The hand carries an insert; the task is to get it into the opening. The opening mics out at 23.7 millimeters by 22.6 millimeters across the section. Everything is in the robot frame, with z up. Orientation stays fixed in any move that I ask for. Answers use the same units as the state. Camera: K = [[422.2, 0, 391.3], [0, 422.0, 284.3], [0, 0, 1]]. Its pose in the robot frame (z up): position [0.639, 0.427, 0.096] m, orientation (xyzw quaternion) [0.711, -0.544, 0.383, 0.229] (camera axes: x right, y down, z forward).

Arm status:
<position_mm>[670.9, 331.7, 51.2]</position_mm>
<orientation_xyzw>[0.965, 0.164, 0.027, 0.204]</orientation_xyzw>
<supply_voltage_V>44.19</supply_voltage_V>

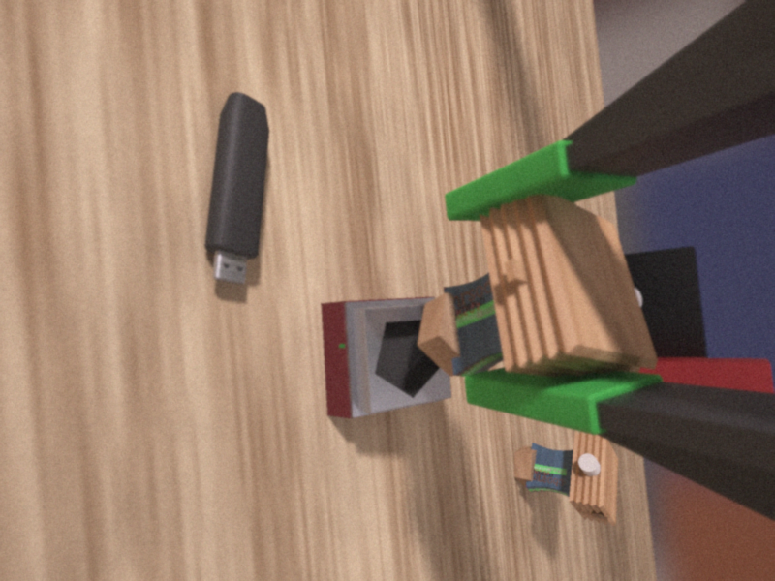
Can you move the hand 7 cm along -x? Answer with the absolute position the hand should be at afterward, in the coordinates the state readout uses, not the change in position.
[600.9, 331.7, 51.2]
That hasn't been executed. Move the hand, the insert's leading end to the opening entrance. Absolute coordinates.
[665.8, 332.6, 40.7]
